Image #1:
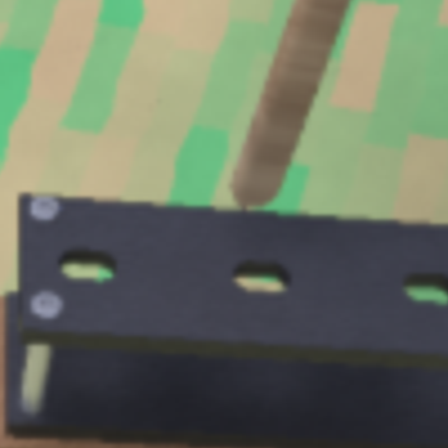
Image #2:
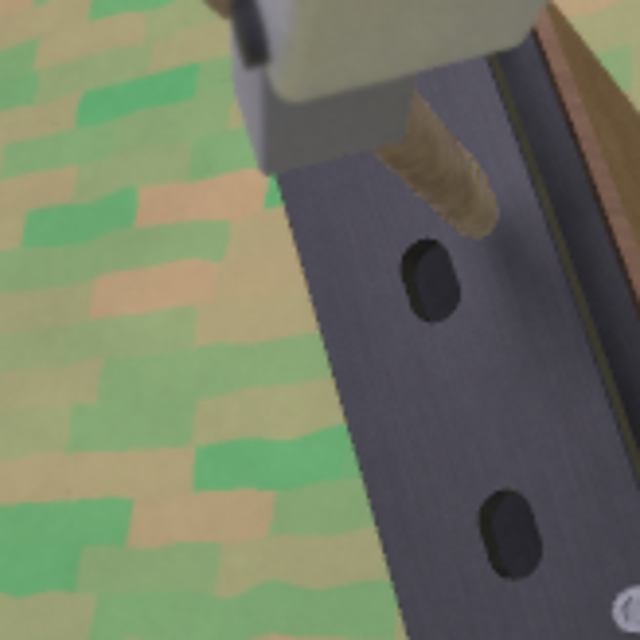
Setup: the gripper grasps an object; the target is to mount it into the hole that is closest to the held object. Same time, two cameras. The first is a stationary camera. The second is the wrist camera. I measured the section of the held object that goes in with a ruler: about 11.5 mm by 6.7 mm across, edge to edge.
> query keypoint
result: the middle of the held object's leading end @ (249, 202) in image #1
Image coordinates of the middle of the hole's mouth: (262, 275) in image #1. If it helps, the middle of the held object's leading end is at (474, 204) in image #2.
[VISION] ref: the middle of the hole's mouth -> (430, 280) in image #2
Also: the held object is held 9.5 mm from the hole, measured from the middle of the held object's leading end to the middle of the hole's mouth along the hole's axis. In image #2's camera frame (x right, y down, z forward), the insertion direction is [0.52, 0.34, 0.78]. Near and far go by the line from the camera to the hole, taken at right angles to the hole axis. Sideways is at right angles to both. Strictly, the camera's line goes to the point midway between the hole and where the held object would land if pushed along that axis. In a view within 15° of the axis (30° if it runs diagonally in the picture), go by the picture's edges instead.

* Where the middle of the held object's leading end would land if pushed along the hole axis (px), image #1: (241, 230)
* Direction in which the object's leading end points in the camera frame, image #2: [0.34, 0.31, 0.89]
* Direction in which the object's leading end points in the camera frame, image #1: [-0.29, 0.64, 0.71]
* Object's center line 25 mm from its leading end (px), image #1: (281, 113)

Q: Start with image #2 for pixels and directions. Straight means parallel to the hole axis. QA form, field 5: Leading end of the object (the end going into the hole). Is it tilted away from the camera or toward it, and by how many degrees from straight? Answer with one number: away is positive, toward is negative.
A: 11.5°

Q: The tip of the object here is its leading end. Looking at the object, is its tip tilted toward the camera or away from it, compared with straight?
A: away
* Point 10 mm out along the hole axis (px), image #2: (401, 266)

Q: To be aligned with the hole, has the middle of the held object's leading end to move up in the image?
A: No
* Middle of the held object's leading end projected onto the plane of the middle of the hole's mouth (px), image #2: (499, 220)

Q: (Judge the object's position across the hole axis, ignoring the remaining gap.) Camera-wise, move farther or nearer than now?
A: Farther

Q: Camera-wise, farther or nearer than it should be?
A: Nearer

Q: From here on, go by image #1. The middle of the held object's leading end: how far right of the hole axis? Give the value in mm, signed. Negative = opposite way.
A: -7

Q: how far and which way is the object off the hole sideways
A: 7 mm left
